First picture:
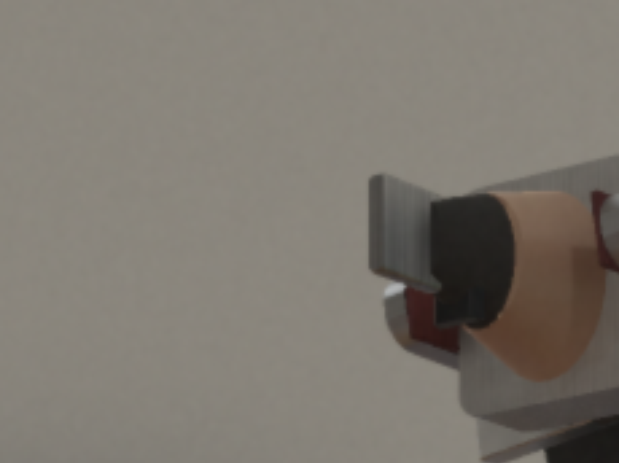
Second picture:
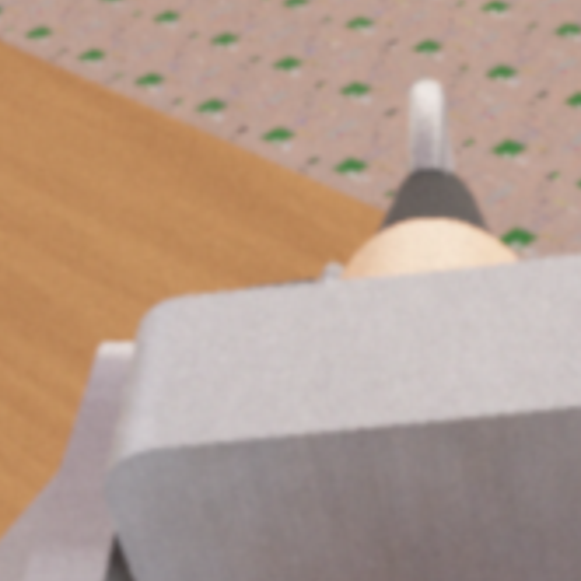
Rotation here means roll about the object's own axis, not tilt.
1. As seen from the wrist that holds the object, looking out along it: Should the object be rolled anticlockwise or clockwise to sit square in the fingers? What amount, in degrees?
7 deg clockwise
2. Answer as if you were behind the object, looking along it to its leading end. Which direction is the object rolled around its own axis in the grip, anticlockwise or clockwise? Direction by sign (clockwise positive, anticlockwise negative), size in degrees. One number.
-7
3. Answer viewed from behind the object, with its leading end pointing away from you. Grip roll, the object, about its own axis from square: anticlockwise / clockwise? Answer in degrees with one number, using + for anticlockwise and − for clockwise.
7
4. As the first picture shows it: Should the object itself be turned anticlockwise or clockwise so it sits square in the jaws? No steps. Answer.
anticlockwise
